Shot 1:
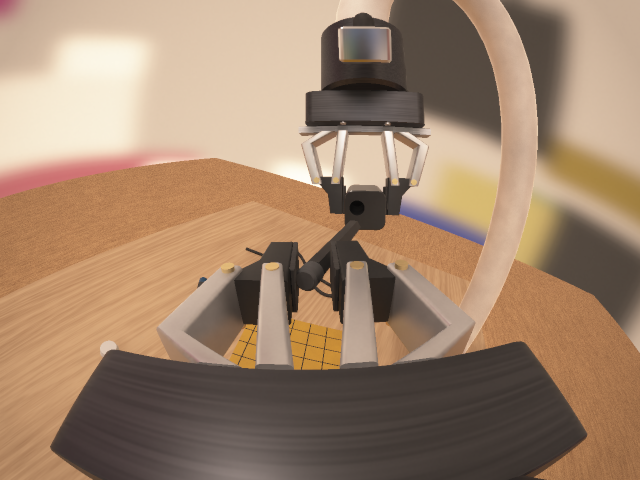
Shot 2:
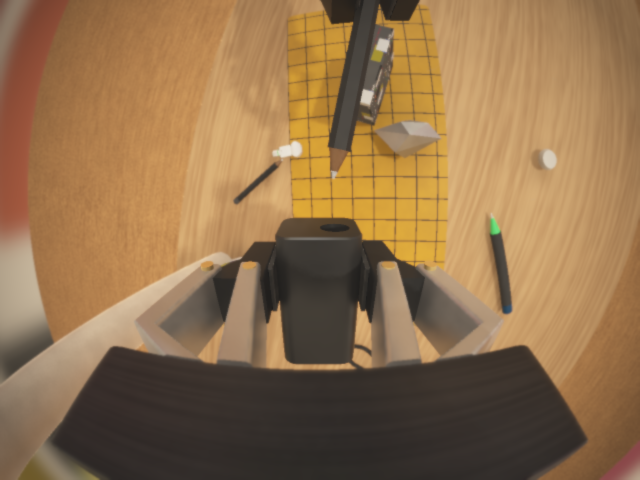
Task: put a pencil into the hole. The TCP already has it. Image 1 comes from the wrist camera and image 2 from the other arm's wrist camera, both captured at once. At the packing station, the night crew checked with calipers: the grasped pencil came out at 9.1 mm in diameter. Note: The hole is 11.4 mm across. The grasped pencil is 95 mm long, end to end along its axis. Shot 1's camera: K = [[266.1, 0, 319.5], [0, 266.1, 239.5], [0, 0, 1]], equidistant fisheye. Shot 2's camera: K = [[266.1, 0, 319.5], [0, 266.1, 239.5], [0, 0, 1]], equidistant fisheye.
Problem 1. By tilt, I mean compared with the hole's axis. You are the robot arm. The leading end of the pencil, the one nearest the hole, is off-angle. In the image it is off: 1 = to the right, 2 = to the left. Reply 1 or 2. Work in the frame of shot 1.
1
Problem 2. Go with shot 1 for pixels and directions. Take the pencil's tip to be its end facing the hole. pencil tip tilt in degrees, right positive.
10.9
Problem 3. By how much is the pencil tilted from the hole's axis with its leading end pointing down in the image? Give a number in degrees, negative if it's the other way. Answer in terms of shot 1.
-0.8
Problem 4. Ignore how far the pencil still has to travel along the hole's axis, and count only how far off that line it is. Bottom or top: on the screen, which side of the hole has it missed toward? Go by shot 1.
bottom
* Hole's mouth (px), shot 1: (357,207)
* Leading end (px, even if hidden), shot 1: (357,222)
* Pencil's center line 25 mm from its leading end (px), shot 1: (349,231)
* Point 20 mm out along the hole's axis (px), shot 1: (356,212)
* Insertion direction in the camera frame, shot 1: [0.14, -0.28, 0.95]
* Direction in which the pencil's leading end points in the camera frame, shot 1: [0.33, -0.28, 0.90]
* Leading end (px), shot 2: (333,178)
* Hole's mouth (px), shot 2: (334,227)
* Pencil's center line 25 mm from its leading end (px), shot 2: (345,116)
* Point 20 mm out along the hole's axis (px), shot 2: (335,174)
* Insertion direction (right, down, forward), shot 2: [0.00, 0.95, 0.32]
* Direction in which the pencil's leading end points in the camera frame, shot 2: [-0.19, 0.94, 0.30]
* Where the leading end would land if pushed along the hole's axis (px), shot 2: (332,222)
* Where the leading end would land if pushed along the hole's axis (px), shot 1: (357,217)
